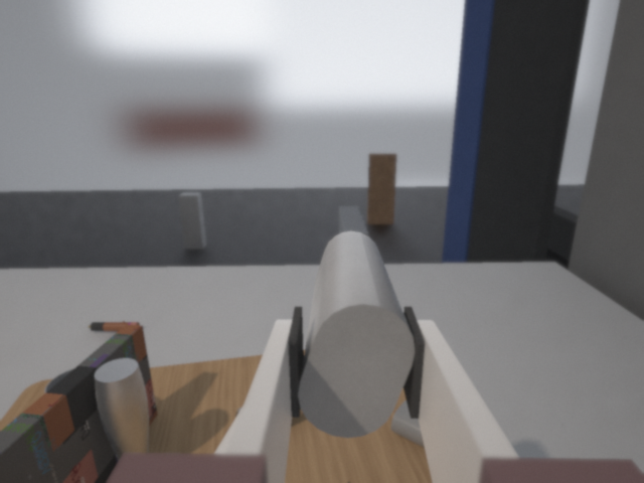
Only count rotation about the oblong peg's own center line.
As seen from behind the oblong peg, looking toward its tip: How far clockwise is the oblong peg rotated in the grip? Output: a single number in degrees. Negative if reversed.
18
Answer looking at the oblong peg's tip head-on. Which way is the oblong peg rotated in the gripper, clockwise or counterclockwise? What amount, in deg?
18° counterclockwise
